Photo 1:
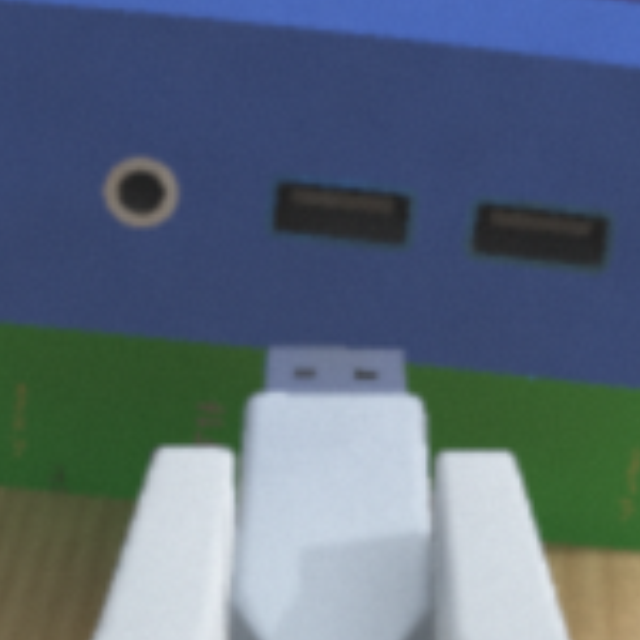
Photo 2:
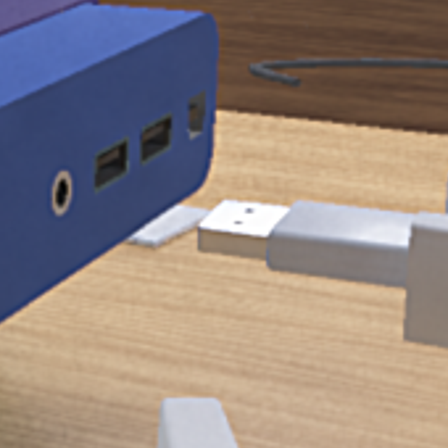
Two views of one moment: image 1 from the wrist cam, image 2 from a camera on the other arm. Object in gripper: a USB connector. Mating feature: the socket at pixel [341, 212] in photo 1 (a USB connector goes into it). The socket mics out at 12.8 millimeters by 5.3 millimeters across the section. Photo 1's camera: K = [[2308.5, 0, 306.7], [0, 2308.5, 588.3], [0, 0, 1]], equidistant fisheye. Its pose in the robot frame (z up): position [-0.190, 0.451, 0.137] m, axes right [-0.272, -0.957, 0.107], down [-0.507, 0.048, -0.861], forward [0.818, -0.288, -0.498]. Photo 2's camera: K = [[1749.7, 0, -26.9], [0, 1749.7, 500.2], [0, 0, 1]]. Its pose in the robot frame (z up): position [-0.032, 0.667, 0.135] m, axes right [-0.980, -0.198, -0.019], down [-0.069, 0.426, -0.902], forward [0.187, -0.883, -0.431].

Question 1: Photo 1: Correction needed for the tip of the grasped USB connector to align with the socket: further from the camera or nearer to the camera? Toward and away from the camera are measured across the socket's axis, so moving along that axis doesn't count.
Nearer
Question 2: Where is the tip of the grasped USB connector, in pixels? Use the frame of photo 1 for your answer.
(335, 370)
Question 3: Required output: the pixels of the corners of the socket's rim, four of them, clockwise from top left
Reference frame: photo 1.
(277, 179), (412, 194), (405, 245), (271, 231)
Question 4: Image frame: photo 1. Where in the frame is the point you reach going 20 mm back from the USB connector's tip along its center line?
(334, 472)
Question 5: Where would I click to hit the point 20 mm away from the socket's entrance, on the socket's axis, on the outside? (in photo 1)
(341, 294)
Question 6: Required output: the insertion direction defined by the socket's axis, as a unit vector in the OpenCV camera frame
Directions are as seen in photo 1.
[0.02, -0.50, 0.87]
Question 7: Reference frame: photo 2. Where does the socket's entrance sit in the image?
(111, 164)
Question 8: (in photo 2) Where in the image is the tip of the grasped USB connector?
(210, 225)
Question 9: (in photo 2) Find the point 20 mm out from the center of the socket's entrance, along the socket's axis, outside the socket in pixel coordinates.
(226, 177)
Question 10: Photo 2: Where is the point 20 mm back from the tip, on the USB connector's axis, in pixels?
(330, 241)
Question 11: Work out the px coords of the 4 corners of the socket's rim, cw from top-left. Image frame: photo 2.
(95, 157), (127, 139), (126, 170), (95, 189)
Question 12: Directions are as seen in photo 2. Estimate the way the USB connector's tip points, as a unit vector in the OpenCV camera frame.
[-0.88, -0.19, 0.43]
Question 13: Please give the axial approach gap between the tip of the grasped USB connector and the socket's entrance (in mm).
17.6 mm
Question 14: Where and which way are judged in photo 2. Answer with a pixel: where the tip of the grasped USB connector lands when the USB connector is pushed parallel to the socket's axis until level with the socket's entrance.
(111, 213)
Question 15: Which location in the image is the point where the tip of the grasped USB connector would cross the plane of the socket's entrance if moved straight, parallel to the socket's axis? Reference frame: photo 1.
(336, 294)
